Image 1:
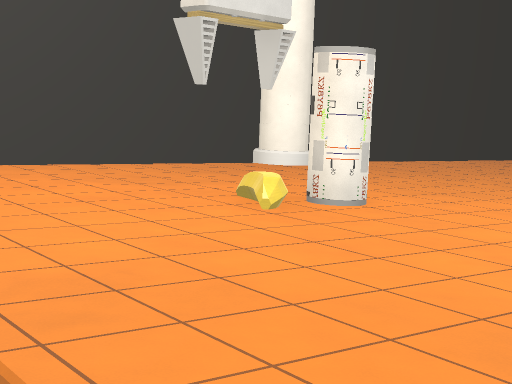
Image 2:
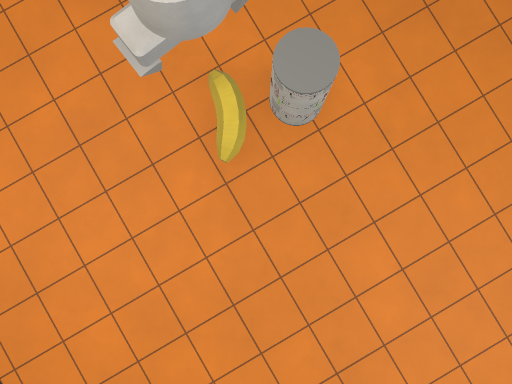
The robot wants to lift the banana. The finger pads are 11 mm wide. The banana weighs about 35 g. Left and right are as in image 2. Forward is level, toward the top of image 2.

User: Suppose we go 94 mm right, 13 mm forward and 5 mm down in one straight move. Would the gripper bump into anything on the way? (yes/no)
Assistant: yes
